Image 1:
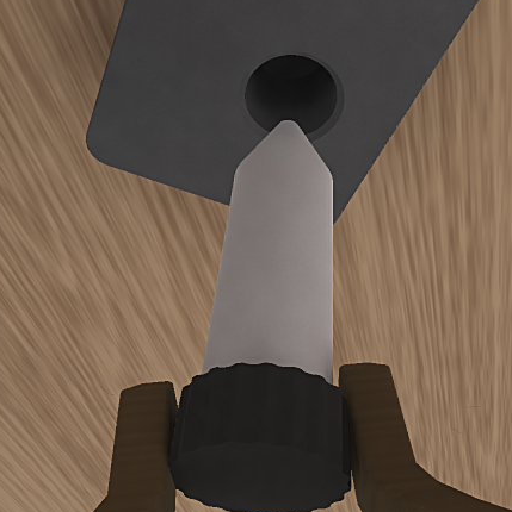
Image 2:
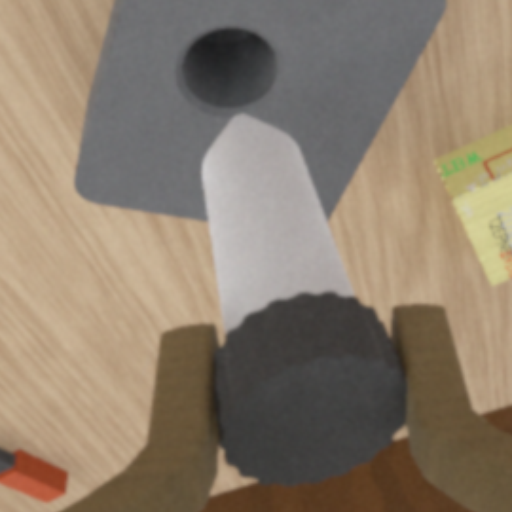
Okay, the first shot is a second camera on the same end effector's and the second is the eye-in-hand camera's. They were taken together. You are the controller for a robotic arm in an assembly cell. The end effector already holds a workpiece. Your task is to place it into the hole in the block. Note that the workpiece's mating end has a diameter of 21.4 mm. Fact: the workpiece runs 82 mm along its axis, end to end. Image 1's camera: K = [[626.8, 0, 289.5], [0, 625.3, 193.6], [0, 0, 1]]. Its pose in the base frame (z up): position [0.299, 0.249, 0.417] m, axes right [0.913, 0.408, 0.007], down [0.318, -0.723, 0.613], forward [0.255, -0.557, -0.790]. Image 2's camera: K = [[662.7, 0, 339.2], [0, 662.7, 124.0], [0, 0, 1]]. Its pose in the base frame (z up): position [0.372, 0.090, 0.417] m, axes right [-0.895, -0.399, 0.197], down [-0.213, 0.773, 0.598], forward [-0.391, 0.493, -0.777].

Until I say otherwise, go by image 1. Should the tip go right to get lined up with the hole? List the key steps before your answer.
Tip at (288, 129), hole at (291, 100)
Gap along the axis ≈ 18.4 mm
Pushed straight in, it lands at (287, 91)
Its miss has a component of 3.2 px left
Scale that way ≈ 3.81 px/mm
Offset = 3.2 / 3.81 = 0.8 mm
Answer: Yes

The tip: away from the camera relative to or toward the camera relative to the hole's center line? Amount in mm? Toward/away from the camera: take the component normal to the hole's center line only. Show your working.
Image 1: tip at (288, 129), hole at (291, 100)
Image 2: tip at (241, 123), hole at (231, 73)
Let g be the gap along the axis, d the offset away from image 1's camera, and s the offset to the right in image 1
s ≈ -0.8 mm
In image 1 it looks 6.7 mm out along the axis: 0.49 g + 0.87 d = 6.7
In image 2 it looks 12.2 mm out along the axis: 0.54 g - 0.84 d = 12.2
Solving: g = 18.4 mm, d = -2.7 mm
Answer: 2.7 mm toward

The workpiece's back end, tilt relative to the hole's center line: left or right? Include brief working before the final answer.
Tip at (288, 129)
50 mm back along its center line: (273, 300)
If it were straight, that would be at (289, 280)
The difference has a component of 16.3 px left
At about 5.62 px/mm, that's 16.3 / 5.62 = 2.9 mm
Its back end leans asin(2.9 / 50) = 3° that way, so its tip points right
Answer: Left

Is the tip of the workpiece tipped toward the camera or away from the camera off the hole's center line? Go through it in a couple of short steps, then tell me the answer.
Tip at (288, 129)
50 mm back along its center line: (273, 300)
If it were straight, that would be at (289, 280)
The difference has a component of 21.6 px away from the camera
At about 3.9 px/mm, that's 21.6 / 3.9 = 5.5 mm
Its back end leans asin(5.5 / 50) = 6° that way, so its tip points toward the camera
Answer: Toward
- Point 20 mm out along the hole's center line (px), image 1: (291, 142)
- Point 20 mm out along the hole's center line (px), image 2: (237, 119)
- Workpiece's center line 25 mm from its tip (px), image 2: (257, 183)
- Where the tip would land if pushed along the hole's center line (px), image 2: (235, 81)

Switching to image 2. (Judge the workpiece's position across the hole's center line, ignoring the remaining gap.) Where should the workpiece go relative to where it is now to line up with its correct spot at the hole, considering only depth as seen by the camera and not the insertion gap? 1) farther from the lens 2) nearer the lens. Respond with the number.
2

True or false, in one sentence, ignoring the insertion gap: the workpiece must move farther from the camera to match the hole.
False, it must not move farther from the camera.
